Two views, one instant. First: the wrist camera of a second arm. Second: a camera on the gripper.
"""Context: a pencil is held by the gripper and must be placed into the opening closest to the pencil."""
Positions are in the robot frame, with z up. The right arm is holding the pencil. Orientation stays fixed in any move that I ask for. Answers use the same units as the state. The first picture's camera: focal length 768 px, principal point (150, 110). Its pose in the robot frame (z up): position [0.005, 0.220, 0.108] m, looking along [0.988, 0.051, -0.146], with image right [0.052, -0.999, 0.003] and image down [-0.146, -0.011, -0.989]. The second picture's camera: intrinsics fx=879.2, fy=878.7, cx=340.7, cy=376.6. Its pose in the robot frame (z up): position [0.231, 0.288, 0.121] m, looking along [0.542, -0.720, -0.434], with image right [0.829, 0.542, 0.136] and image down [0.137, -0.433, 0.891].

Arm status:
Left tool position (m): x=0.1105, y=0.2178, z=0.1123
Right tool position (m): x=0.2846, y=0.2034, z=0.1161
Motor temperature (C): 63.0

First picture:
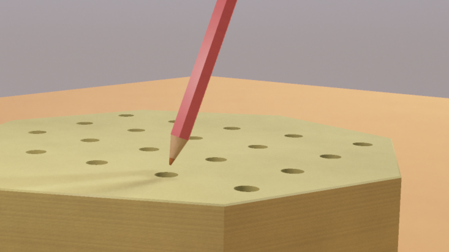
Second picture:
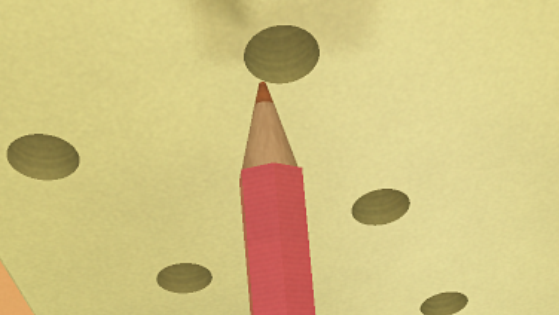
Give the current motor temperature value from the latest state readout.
63.0 C

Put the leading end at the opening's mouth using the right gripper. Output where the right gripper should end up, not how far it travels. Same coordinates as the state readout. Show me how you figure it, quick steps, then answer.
Now at x=0.2846, y=0.2034, z=0.1161
Move by x=0.0023, y=0.0013, z=-0.0040
x: 0.2846 + 0.0023 = 0.2869
y: 0.2034 + 0.0013 = 0.2047
z: 0.1161 - 0.0040 = 0.1121
So: x=0.2869, y=0.2047, z=0.1121

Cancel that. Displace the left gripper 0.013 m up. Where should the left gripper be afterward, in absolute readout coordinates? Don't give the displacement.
x=0.1105, y=0.2178, z=0.1253
